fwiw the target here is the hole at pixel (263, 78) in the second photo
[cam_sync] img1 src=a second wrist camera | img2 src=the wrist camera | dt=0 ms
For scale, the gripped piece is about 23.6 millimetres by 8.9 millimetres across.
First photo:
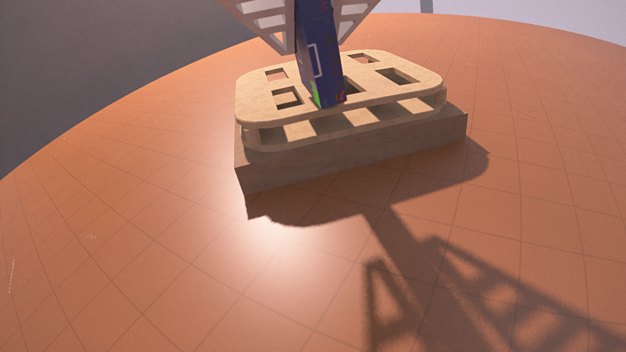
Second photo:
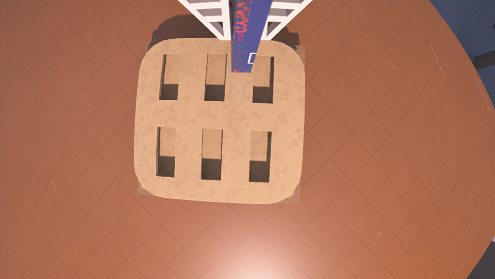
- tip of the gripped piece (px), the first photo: (322, 92)
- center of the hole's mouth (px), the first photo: (286, 96)
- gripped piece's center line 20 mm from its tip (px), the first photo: (311, 39)
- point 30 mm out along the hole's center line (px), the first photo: (271, 20)
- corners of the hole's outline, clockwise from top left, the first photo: (271, 90), (293, 85), (305, 104), (277, 110)
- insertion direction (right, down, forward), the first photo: [0.15, 0.81, 0.57]
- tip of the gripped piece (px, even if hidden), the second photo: (240, 50)
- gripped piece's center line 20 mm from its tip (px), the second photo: (244, 29)
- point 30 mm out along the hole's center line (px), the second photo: (270, 58)
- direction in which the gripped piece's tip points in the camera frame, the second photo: [-0.10, 0.09, 0.99]
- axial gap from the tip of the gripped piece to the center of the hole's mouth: 2.8 mm
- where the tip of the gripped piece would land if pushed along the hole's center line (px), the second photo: (240, 52)
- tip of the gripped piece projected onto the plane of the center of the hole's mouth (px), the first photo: (324, 100)
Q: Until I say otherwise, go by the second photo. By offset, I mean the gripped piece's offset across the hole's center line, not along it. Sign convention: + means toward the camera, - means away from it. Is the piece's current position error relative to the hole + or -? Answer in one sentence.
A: The error is -.
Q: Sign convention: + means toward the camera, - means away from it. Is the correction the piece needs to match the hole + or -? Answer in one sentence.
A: The correction is +.
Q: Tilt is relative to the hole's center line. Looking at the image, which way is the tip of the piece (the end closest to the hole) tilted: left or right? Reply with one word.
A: left
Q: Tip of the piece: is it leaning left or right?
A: Left.
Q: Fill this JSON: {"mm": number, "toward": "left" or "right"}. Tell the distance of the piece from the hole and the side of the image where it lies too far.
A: {"mm": 12.7, "toward": "left"}
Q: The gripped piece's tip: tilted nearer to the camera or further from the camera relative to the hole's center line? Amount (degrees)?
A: 7° nearer
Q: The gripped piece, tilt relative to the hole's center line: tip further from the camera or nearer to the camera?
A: nearer
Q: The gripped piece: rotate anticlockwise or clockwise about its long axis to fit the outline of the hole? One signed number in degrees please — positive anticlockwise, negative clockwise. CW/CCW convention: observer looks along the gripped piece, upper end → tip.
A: -3
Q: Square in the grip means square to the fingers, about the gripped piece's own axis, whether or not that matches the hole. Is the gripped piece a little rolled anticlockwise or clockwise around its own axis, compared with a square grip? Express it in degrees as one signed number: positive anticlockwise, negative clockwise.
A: 0
